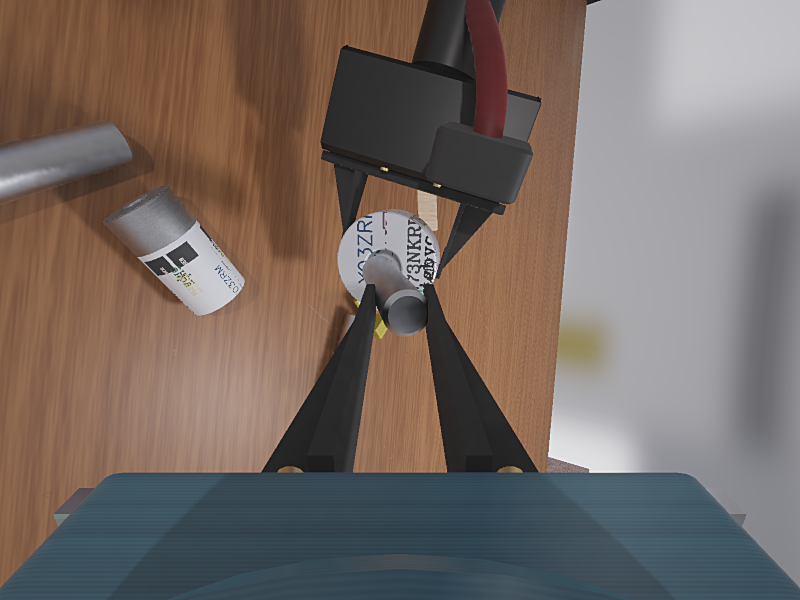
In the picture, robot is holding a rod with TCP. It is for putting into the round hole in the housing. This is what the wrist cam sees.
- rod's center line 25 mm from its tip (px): [383, 279]
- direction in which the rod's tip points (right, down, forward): [-0.19, -0.27, 0.94]
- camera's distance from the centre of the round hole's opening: 24.0 cm
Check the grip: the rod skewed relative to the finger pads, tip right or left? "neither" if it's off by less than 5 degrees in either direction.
left
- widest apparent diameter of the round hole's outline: 37 px
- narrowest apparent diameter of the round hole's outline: 35 px
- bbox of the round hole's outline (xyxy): [365, 249, 400, 285]
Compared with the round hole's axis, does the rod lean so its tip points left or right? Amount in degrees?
22 degrees left
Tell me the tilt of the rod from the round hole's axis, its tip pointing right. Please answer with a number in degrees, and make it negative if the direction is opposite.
-22
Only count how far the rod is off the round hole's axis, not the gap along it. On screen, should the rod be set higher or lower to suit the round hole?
lower
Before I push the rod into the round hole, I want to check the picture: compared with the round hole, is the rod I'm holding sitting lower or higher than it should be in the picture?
higher
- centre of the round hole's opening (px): [382, 268]
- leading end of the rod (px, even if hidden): [377, 270]
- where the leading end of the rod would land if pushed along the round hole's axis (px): [382, 266]
